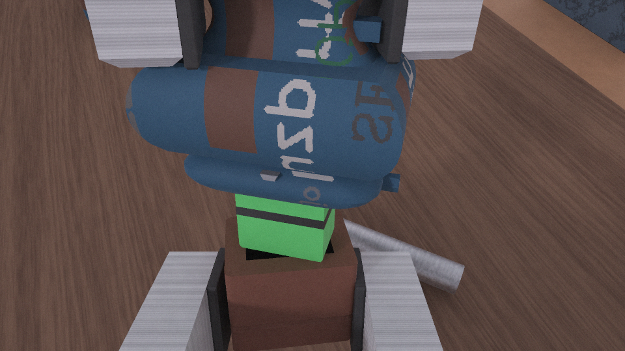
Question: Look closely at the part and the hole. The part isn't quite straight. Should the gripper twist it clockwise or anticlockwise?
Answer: anticlockwise

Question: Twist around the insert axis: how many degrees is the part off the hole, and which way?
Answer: 23.2°, clockwise
